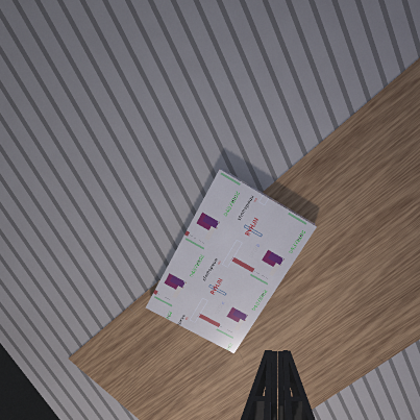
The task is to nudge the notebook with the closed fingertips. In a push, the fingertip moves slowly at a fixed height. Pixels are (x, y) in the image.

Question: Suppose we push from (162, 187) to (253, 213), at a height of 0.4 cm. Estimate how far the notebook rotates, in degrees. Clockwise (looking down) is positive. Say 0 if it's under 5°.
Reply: 27
